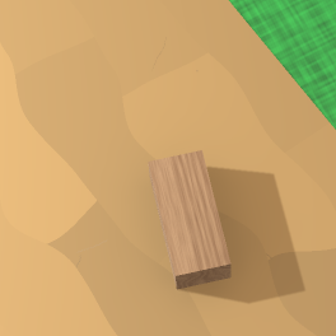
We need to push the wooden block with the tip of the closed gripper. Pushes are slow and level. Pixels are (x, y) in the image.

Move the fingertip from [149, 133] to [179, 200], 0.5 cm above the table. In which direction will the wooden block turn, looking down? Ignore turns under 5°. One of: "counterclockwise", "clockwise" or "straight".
straight
